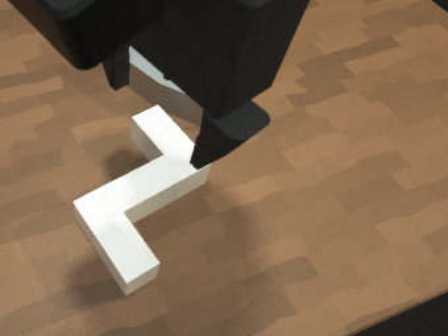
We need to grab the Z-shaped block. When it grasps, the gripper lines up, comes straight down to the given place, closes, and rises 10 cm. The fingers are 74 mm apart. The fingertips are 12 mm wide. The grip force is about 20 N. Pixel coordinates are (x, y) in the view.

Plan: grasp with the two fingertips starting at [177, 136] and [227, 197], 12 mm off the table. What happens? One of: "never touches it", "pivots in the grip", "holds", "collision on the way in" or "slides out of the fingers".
collision on the way in
